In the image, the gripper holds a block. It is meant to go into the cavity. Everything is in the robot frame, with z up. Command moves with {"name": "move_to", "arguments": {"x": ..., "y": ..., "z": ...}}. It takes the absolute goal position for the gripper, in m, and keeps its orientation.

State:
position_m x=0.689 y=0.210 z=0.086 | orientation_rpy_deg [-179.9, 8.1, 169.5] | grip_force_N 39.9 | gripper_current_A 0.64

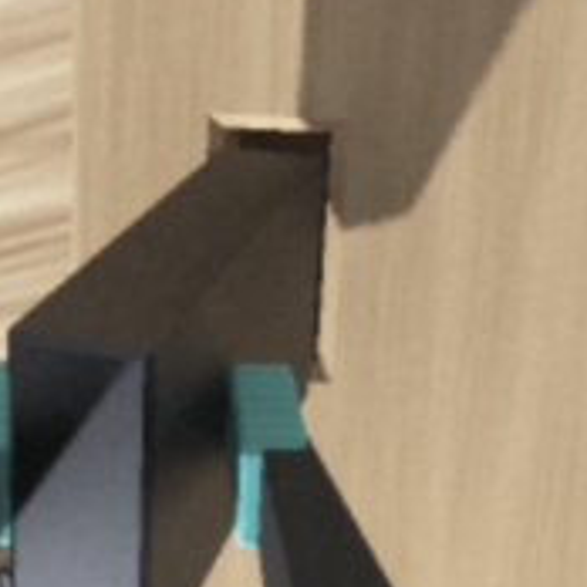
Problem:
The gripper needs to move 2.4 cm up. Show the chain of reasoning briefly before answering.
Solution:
Now at x=0.689 y=0.210 z=0.086
Move by x=0.000 y=0.000 z=0.024
x: 0.689 + 0.000 = 0.689
y: 0.210 + 0.000 = 0.210
z: 0.086 + 0.024 = 0.110
Final answer: {"name": "move_to", "arguments": {"x": 0.689, "y": 0.210, "z": 0.110}}
